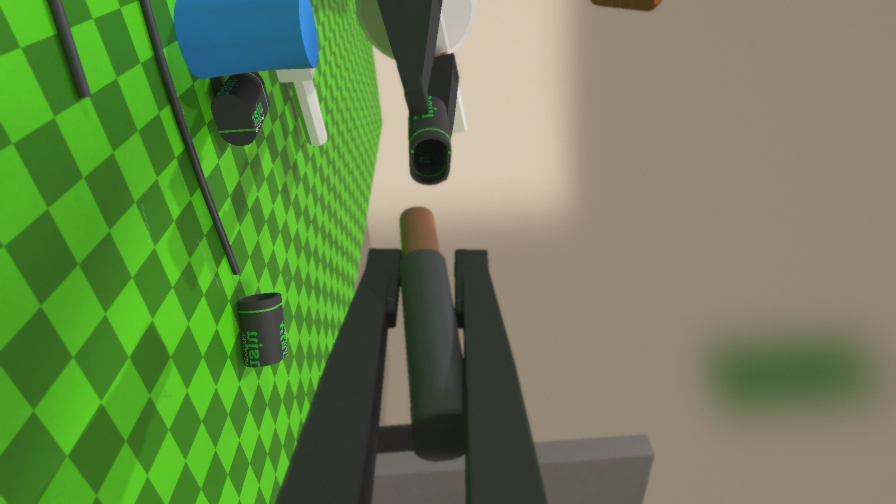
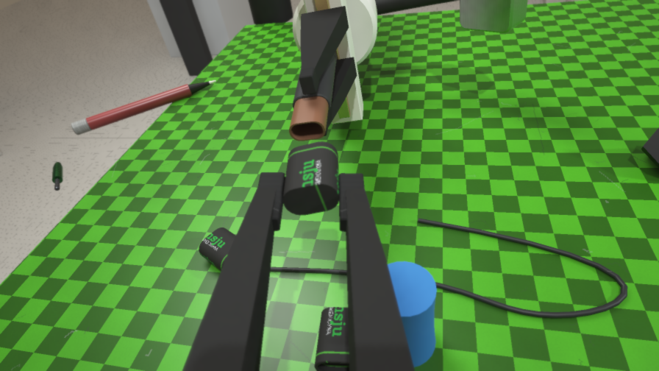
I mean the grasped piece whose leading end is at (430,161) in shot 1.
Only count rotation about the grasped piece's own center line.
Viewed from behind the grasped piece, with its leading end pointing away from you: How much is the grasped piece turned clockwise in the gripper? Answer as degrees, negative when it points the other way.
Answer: -16
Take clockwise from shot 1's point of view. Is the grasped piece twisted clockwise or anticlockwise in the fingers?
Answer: clockwise
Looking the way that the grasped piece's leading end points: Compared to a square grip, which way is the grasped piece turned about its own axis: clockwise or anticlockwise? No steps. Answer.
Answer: anticlockwise
